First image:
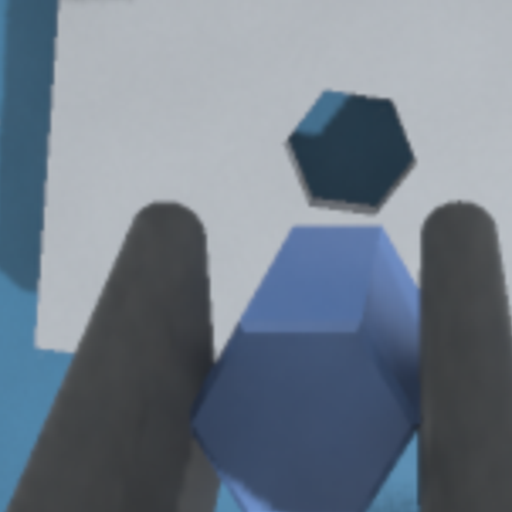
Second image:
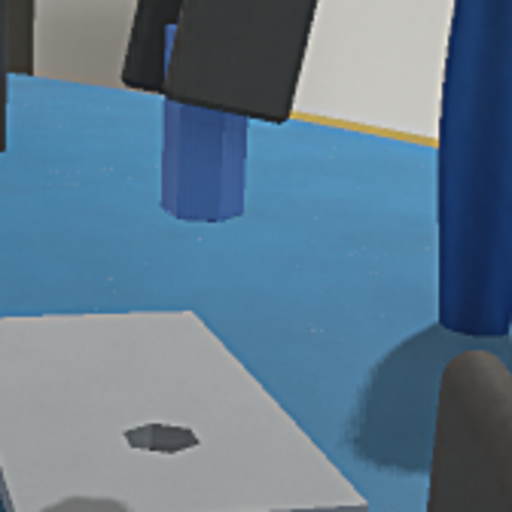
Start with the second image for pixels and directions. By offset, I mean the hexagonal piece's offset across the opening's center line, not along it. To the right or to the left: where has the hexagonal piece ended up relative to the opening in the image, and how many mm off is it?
To the right, 4.7 mm
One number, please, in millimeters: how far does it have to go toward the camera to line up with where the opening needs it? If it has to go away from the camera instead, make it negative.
+2.2 mm
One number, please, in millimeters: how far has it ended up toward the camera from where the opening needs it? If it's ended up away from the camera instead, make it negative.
-2.2 mm
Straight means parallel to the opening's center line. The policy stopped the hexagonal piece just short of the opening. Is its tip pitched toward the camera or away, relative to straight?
Its tip is pitched away from the camera.
